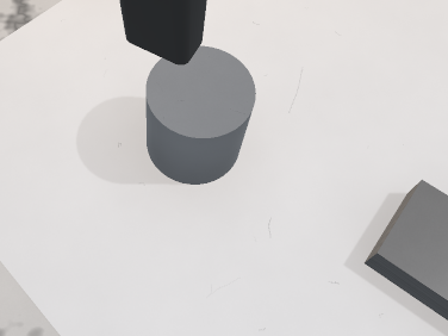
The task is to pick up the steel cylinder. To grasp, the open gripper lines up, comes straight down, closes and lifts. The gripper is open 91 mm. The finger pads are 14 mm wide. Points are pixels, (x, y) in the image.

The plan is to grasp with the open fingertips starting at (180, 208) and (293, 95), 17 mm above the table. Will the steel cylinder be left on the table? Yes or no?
Yes
